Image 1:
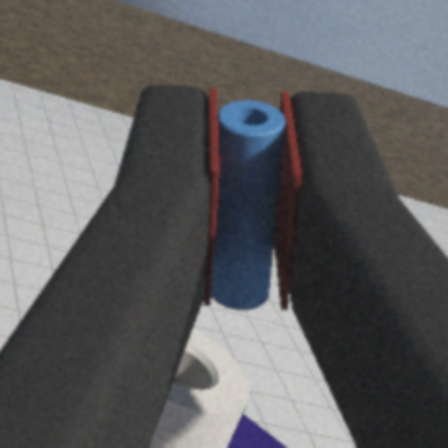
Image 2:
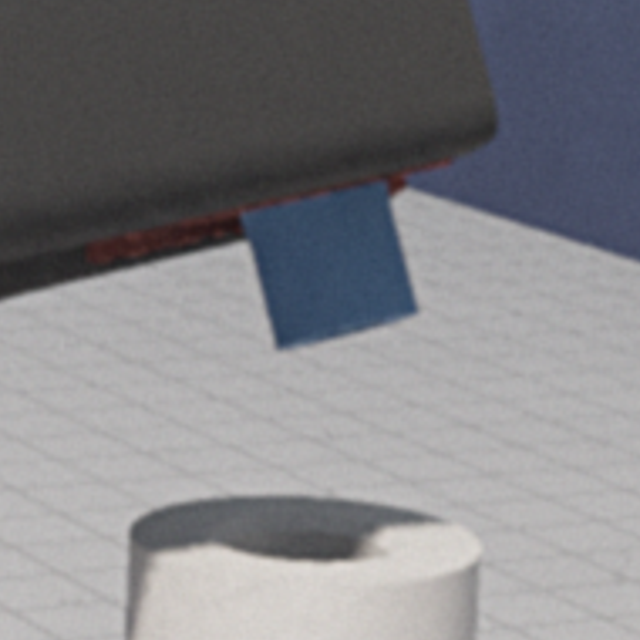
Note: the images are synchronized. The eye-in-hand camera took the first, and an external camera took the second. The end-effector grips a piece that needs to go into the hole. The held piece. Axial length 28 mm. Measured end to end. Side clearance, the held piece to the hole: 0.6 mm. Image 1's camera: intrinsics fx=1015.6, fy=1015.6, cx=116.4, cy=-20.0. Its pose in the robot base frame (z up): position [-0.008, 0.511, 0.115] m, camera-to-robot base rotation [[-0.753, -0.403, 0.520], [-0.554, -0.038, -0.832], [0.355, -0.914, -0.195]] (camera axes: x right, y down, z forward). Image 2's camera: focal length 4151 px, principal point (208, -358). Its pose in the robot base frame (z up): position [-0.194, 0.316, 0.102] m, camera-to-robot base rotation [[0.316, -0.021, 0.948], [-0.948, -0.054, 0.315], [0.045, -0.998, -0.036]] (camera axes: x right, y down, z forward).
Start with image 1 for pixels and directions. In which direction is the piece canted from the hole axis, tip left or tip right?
right

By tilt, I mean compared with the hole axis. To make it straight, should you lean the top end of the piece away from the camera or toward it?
away

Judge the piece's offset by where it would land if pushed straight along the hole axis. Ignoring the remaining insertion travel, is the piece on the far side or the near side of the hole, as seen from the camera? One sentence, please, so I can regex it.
It is on the far side.

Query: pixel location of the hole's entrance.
(181, 362)

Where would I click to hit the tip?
(238, 289)

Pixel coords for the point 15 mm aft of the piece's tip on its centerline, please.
(245, 199)

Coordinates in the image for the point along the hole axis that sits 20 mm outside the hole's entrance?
(234, 239)

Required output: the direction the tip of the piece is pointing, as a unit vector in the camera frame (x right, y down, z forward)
[-0.01, 0.92, 0.39]

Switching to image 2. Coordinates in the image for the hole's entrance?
(305, 537)

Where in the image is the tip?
(348, 331)

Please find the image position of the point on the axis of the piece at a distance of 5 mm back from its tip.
(326, 247)

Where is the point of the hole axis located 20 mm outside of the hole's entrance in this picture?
(320, 200)

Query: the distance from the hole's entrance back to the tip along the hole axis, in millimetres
12.9

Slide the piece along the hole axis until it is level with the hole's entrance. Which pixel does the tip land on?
(337, 552)

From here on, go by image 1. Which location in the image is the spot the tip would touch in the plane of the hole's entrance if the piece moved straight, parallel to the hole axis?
(204, 367)

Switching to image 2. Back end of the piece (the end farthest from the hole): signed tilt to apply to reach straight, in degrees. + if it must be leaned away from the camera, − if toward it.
-15°
